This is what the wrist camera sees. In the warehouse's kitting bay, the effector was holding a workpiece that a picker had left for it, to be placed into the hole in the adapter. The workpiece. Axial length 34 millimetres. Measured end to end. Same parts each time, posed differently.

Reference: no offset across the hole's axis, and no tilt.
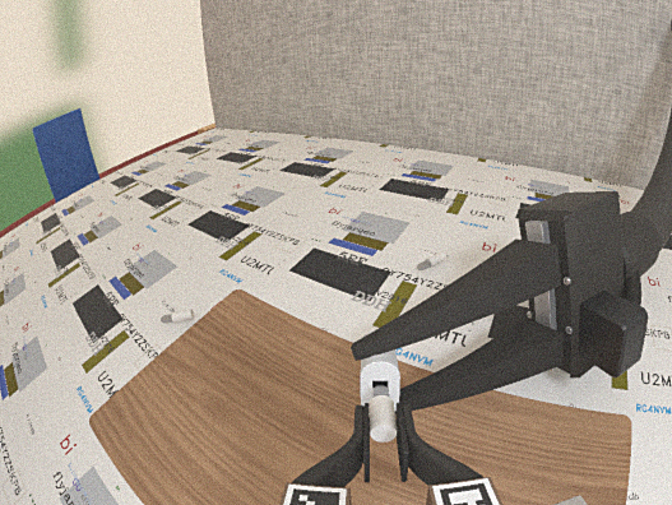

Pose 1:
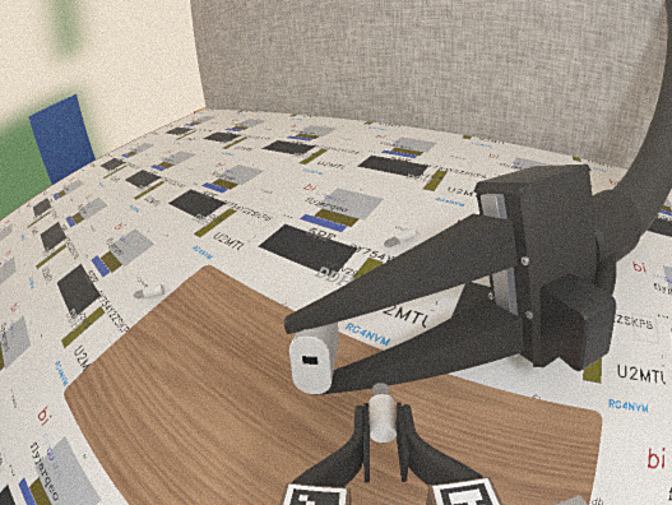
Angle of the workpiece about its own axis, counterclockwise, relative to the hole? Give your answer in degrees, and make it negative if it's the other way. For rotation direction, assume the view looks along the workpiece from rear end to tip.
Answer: -1
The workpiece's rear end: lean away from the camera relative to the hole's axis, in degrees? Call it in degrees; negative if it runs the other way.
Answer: 0
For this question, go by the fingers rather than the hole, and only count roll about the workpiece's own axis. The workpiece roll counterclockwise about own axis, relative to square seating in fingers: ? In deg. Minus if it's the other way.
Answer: -1
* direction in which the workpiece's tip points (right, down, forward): [-0.04, -0.06, 1.00]

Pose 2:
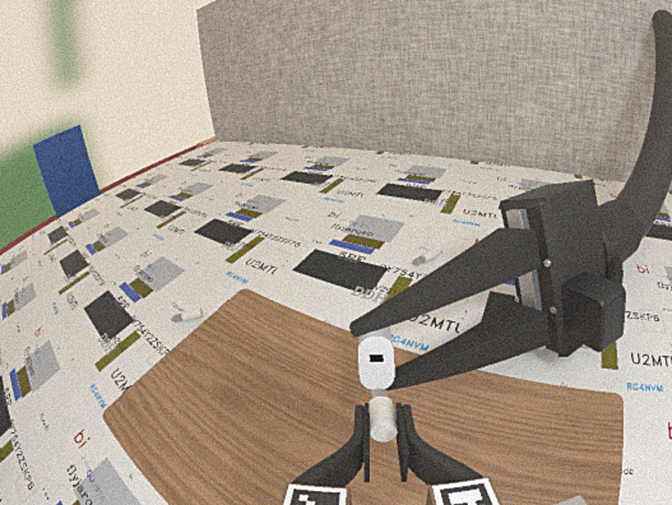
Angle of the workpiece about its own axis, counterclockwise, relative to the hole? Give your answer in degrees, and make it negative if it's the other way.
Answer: -2
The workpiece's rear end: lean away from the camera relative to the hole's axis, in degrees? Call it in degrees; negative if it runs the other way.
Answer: -1
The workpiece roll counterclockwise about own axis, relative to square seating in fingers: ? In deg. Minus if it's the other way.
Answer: 0
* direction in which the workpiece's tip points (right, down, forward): [-0.06, 0.06, 1.00]

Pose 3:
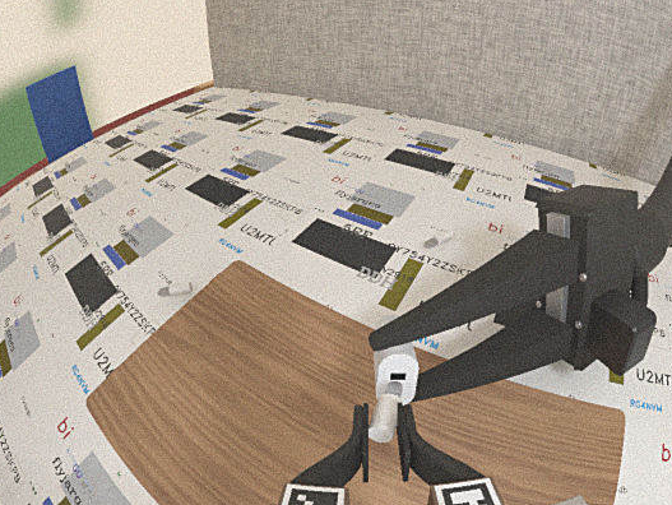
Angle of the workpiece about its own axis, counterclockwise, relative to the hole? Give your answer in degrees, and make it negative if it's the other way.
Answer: +3
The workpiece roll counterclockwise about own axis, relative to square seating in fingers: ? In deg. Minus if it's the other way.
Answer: 0
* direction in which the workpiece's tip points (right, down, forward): [0.21, -0.11, 0.97]

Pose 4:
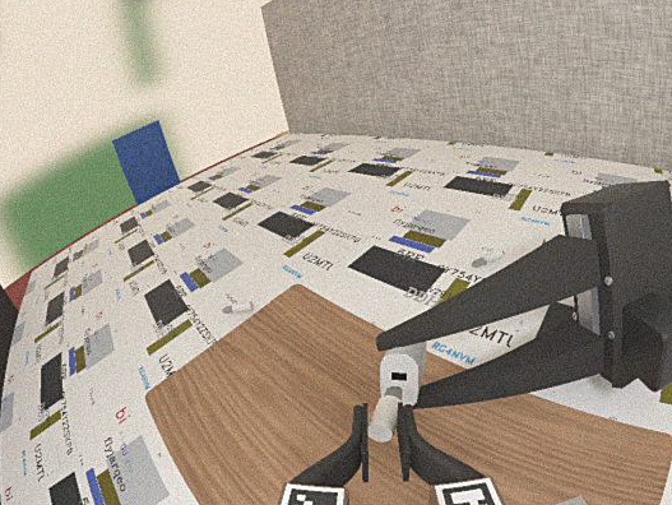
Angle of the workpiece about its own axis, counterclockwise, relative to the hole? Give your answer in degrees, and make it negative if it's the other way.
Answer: 0
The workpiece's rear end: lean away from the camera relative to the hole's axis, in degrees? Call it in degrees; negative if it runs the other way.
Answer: 0
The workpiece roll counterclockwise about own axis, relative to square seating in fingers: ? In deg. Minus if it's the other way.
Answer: +1
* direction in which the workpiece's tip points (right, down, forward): [0.22, 0.00, 0.98]

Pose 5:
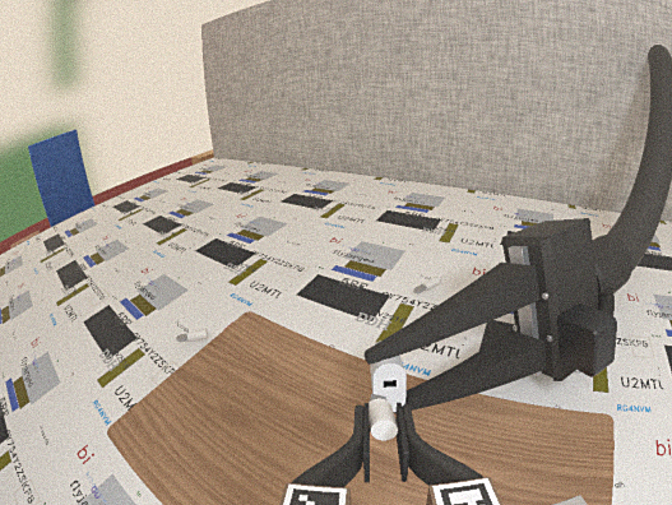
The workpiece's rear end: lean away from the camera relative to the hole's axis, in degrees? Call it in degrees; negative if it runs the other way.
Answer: -5
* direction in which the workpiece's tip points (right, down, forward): [-0.10, 0.19, 0.98]

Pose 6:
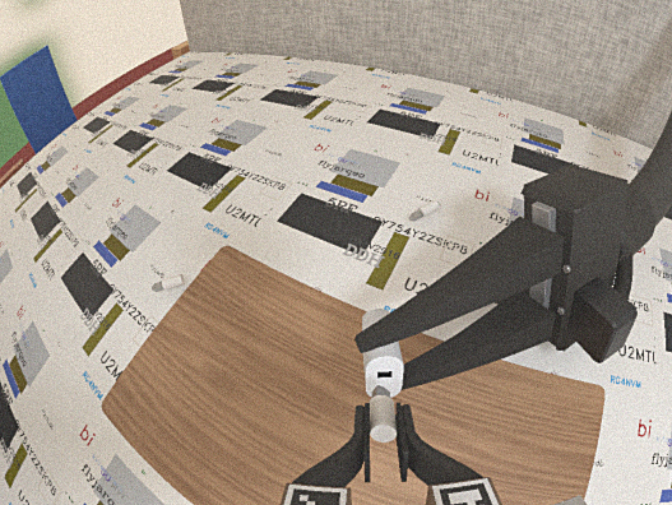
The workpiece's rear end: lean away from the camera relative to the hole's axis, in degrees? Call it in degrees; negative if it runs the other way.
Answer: -17
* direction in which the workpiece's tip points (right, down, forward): [-0.04, 0.01, 1.00]

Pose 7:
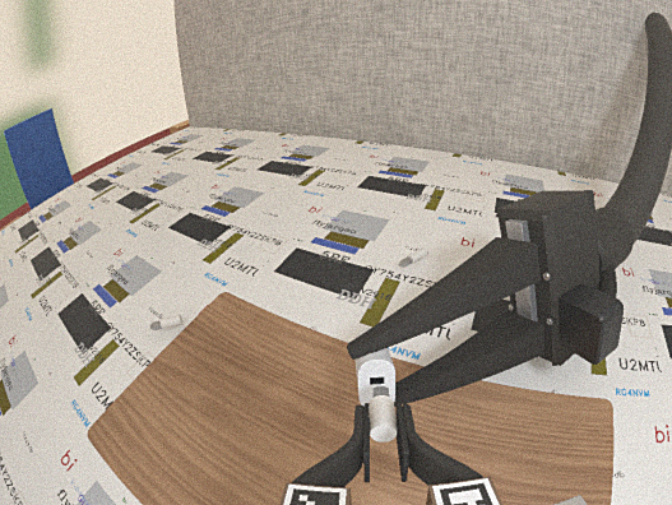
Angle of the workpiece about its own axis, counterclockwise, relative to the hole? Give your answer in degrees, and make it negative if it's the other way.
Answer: -1
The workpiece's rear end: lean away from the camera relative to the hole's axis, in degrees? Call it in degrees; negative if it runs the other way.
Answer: -2
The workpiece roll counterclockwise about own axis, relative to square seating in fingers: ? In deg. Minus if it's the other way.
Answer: 0
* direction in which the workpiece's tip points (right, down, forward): [-0.04, 0.01, 1.00]
